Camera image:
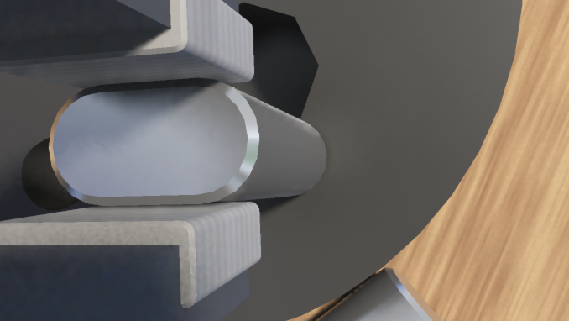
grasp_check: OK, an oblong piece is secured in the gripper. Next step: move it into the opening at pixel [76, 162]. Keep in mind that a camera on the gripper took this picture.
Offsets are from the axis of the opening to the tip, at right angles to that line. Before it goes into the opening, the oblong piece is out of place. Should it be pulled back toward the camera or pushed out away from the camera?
Pushed out
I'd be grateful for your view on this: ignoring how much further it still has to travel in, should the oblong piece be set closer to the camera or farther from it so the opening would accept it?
farther
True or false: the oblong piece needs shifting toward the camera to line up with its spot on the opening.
False
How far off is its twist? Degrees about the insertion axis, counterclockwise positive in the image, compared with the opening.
-24
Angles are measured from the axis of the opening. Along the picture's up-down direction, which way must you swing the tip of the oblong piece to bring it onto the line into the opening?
Upward
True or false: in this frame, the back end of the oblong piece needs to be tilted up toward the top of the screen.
False
